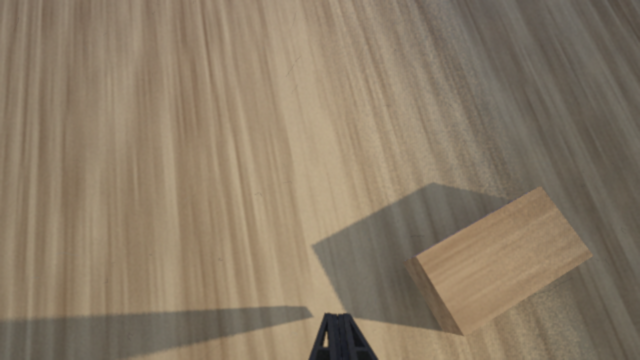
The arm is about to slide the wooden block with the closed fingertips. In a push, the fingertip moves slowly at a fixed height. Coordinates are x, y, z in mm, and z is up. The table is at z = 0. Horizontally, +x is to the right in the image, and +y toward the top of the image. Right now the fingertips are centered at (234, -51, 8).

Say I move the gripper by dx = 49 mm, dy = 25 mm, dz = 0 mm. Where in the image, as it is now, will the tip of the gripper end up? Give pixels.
(453, 253)

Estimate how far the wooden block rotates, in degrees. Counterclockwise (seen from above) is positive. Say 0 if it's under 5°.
-9
